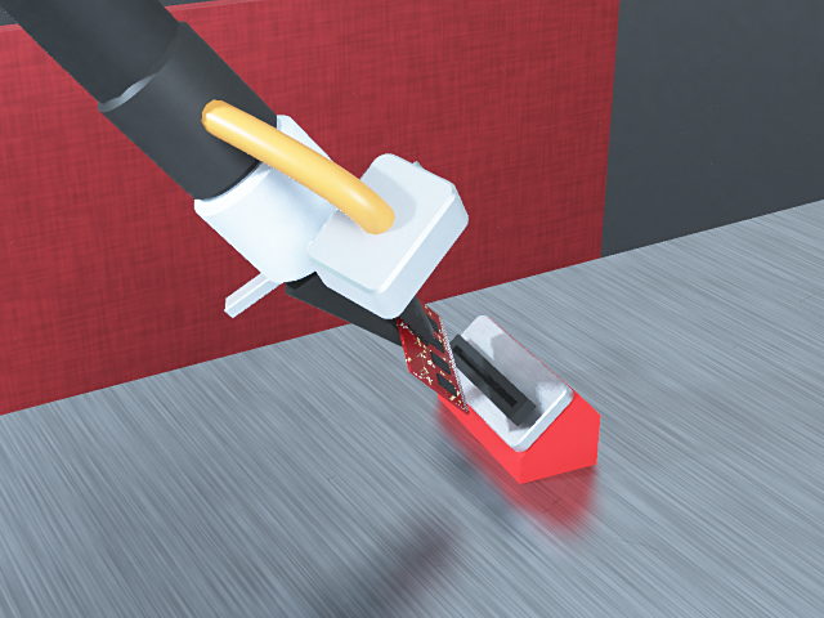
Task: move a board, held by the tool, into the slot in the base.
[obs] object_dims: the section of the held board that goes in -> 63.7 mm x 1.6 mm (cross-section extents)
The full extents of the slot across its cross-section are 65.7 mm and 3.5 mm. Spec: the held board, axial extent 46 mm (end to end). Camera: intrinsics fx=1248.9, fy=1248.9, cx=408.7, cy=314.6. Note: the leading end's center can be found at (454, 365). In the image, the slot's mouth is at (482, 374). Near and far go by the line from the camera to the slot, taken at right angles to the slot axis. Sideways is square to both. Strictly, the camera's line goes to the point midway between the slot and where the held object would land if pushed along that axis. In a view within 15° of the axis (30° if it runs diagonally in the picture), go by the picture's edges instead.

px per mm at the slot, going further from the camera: 1.3
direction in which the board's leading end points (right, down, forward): [0.60, 0.47, 0.65]
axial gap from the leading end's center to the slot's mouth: 19 mm
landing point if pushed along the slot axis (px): (476, 384)
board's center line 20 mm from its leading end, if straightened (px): (429, 343)
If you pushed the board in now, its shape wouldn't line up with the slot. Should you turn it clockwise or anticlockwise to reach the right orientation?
Turn it anticlockwise.
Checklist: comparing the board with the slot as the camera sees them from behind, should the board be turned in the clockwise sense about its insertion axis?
No
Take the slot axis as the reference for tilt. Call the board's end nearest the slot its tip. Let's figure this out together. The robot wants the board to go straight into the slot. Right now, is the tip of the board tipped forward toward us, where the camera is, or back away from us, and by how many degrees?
Back away from us, 5 degrees.
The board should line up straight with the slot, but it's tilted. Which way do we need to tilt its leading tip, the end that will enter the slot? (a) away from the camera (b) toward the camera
b
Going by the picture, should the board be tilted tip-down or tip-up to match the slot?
tip-down
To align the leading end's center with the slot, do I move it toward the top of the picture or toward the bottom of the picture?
up
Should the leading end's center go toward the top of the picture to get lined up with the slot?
yes
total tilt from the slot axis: 6°
